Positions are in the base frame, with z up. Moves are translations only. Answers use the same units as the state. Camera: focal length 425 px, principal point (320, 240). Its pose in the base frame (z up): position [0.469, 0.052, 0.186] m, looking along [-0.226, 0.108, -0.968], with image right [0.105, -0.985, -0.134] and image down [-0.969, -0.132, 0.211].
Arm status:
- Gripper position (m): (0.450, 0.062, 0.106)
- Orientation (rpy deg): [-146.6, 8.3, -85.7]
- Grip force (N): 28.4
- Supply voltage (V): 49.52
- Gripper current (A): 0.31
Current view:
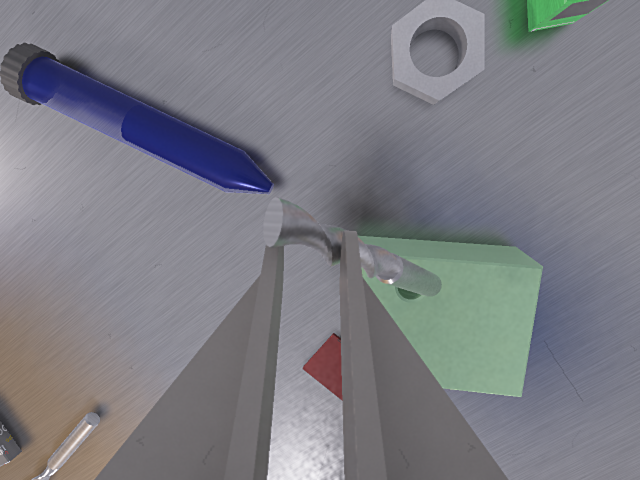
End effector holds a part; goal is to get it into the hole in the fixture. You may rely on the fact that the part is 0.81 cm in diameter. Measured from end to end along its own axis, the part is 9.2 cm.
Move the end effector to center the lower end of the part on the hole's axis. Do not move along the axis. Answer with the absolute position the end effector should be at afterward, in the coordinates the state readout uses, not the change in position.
(0.444, 0.067, 0.106)
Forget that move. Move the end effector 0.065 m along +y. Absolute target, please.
(0.450, 0.127, 0.106)
